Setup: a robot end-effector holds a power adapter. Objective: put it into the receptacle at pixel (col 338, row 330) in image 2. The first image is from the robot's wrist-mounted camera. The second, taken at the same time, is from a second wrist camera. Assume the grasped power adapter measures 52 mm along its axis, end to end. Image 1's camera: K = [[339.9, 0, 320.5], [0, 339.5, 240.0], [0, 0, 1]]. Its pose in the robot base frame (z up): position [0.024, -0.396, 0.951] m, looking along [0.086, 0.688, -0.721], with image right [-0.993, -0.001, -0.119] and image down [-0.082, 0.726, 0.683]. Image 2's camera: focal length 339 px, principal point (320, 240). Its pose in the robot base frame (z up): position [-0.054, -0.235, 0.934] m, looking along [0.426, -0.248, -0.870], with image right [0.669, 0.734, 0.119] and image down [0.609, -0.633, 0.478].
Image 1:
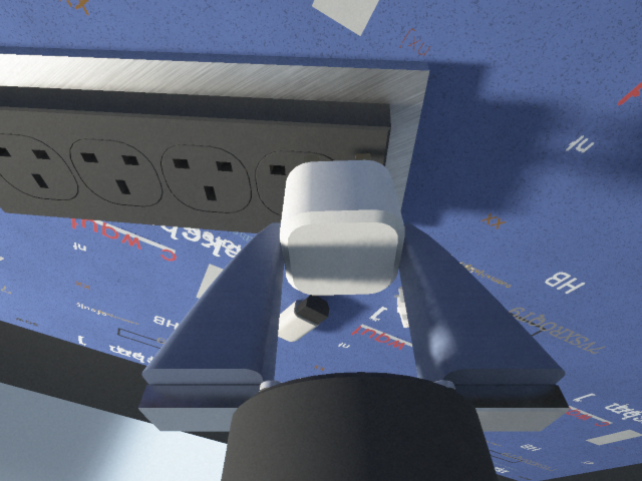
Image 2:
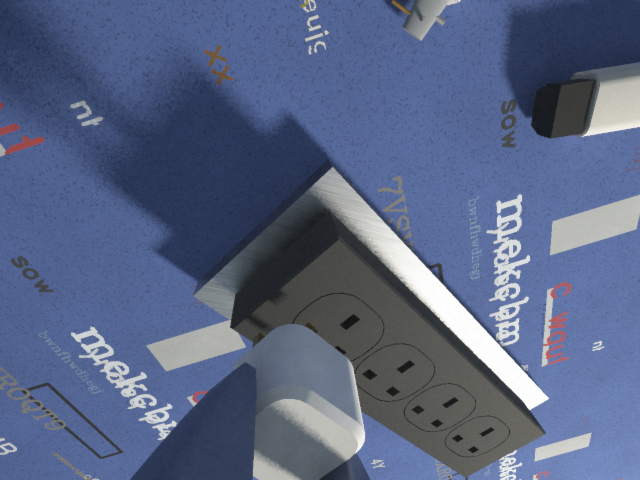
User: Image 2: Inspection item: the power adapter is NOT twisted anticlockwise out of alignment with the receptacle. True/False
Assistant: False

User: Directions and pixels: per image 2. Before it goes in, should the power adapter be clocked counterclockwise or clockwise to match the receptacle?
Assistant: clockwise

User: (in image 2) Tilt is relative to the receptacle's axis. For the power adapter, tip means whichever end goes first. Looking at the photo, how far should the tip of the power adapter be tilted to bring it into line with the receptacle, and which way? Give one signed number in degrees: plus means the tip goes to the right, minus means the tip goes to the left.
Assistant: -4°

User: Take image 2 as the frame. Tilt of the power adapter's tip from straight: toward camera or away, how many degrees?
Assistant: Away, 6°

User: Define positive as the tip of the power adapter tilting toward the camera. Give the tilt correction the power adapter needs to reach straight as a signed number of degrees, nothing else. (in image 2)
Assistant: 6

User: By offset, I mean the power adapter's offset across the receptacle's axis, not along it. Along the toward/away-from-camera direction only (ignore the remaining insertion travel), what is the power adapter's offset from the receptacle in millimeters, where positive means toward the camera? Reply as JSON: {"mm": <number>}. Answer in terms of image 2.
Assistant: {"mm": 7}

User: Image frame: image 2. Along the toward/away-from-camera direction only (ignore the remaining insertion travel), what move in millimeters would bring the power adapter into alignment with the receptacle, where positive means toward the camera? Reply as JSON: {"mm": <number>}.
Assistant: {"mm": -7}

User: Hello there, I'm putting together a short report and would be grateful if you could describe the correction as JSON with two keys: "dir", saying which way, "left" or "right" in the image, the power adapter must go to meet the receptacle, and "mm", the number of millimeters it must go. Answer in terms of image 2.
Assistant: {"dir": "right", "mm": 21}

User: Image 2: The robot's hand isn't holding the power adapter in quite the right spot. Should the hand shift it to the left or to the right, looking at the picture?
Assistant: It should shift it to the right.
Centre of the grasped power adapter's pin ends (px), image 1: (337, 176)
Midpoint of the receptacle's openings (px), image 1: (300, 188)
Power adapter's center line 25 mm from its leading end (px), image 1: (339, 211)
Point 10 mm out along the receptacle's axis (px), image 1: (297, 200)
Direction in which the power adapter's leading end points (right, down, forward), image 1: [0.00, -0.69, 0.72]
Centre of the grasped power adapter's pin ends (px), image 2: (294, 339)
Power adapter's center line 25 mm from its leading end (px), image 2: (292, 381)
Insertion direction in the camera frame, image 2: [-0.12, -0.48, 0.87]
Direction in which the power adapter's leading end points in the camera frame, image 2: [-0.04, -0.40, 0.92]
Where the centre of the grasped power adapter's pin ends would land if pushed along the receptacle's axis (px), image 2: (293, 327)
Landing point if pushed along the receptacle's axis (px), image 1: (338, 167)

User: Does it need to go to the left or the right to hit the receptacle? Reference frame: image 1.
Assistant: left
